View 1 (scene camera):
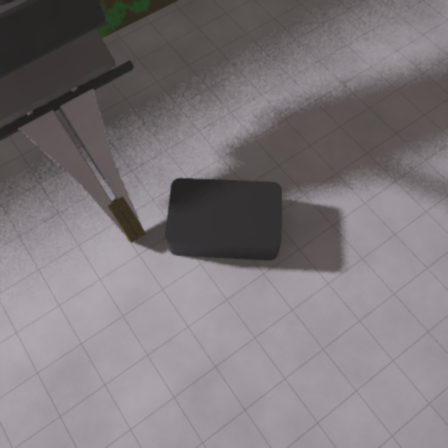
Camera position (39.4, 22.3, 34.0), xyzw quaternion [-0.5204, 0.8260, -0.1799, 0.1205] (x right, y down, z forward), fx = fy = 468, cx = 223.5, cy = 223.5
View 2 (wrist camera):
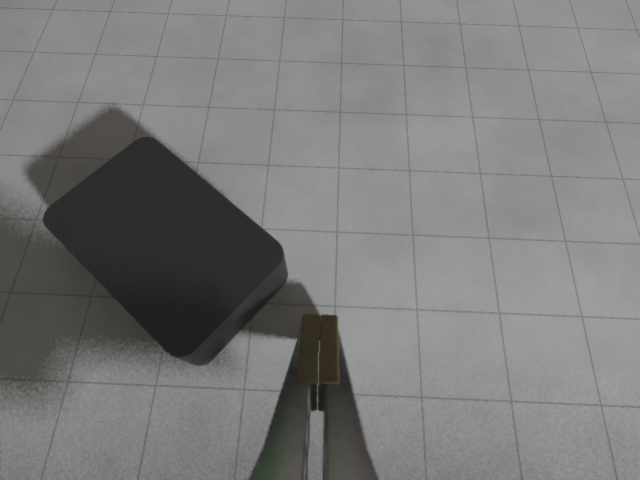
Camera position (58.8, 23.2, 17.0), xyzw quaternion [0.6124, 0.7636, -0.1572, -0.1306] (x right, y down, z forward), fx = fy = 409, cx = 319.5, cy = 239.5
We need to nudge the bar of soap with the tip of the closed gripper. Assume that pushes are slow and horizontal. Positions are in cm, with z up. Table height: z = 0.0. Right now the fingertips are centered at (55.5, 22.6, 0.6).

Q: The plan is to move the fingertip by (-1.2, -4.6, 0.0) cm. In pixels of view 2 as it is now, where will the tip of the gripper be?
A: (219, 275)

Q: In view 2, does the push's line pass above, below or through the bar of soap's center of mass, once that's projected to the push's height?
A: Through it

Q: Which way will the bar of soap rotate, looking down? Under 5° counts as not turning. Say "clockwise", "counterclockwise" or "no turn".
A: no turn
